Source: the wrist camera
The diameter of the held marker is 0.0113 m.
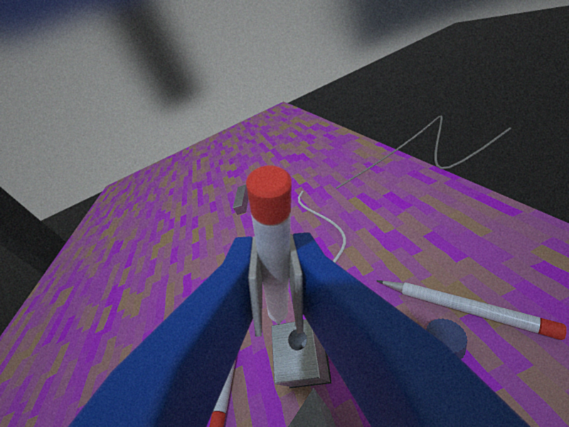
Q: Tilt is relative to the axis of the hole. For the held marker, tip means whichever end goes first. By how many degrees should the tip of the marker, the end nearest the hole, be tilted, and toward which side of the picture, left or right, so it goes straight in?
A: 19° to the right

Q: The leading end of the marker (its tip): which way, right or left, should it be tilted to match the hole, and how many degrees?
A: Right, 19°

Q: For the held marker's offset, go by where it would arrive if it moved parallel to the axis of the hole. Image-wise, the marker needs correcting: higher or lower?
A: Lower

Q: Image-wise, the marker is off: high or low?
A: High

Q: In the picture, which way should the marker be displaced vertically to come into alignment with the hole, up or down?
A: Down
